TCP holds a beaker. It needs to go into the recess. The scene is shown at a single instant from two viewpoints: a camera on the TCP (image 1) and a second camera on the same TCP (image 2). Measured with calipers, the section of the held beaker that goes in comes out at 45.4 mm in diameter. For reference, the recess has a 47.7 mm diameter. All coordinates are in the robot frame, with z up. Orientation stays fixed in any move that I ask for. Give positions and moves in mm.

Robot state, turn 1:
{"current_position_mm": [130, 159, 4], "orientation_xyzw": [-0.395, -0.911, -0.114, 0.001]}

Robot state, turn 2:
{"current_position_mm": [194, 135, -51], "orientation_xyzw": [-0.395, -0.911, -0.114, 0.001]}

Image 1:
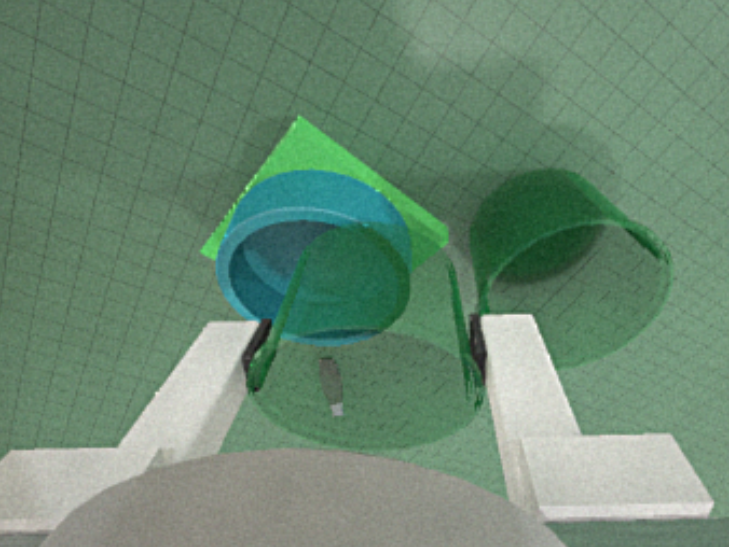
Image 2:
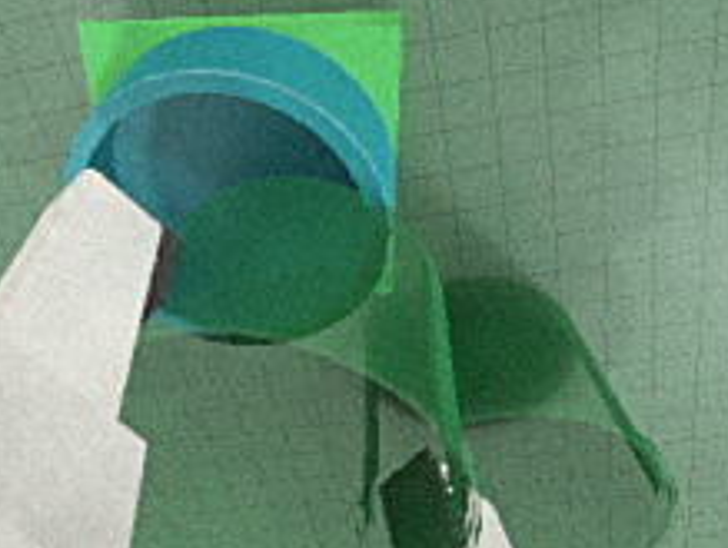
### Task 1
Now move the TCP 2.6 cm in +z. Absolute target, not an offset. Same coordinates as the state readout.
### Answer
[194, 135, -25]

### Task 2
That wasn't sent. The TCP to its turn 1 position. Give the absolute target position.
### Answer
[130, 159, 4]

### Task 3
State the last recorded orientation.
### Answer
[-0.395, -0.911, -0.114, 0.001]
